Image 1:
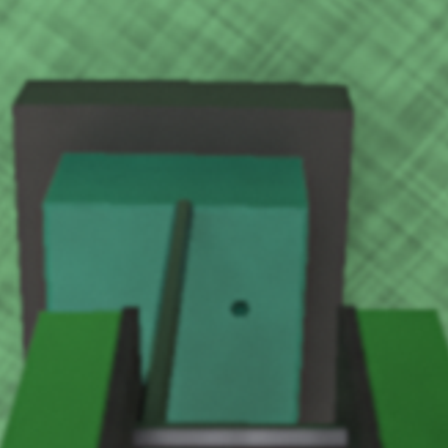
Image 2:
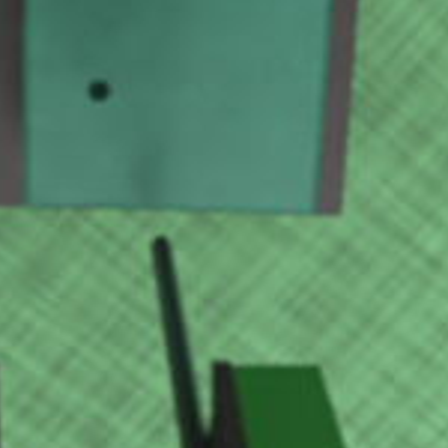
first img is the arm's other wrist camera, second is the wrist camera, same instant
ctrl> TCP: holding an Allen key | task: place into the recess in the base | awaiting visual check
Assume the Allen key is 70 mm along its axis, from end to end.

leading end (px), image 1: (184, 207)
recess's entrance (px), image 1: (240, 308)
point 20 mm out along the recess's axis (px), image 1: (239, 366)
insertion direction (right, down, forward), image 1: [0.04, -0.50, 0.87]
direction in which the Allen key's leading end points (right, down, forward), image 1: [0.06, -0.50, 0.87]
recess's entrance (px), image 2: (99, 91)
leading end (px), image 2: (160, 245)
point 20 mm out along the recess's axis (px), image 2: (100, 130)
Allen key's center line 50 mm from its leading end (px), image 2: (189, 409)
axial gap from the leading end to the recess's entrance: 0.68 cm
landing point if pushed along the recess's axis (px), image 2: (158, 228)
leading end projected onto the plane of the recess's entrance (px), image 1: (185, 191)
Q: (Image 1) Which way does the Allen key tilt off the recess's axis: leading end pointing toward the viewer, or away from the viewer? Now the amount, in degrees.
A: 0°
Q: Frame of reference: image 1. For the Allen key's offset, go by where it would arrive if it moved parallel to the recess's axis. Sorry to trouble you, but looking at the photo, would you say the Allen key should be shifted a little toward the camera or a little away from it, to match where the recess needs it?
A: away
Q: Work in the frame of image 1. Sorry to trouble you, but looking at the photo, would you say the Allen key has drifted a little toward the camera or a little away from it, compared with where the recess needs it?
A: toward
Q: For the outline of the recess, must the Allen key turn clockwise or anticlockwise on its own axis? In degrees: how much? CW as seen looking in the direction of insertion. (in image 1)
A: Can't tell exactly from this view: probably between 8° clockwise and 24° anticlockwise. I'd look again from closer, or from another side.
